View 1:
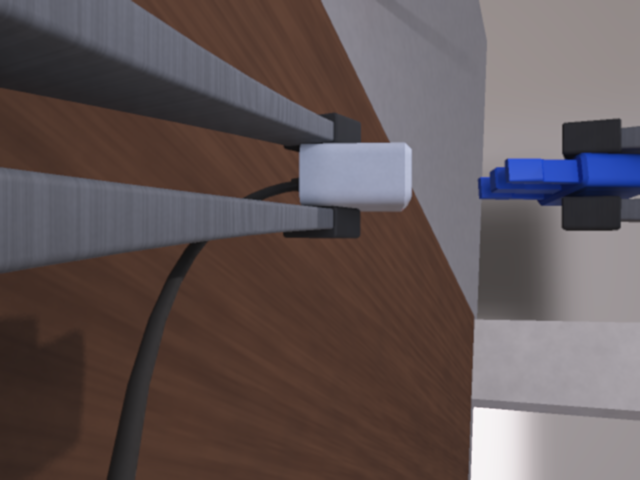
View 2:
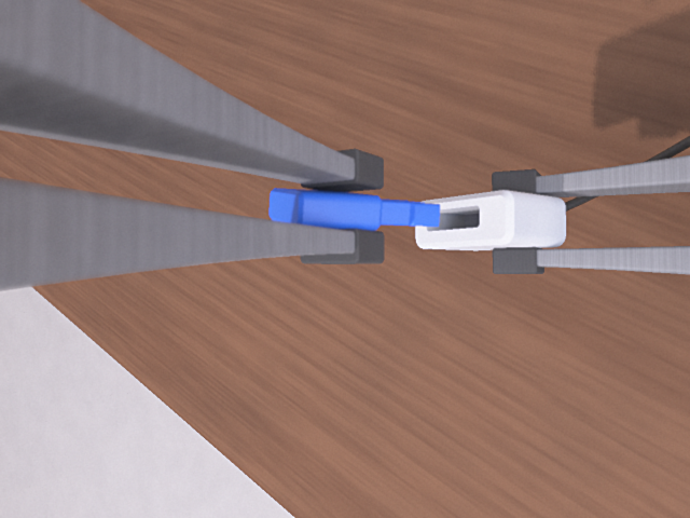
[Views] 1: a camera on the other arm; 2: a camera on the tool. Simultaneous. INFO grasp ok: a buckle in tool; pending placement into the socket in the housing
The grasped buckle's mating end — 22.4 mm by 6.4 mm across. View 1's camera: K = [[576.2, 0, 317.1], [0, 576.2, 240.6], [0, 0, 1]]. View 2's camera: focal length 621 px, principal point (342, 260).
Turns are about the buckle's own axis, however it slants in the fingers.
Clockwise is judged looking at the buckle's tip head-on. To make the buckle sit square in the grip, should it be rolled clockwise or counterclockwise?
clockwise

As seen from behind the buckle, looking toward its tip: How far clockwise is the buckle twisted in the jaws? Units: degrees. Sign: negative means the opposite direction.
10

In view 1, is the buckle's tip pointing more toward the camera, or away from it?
toward
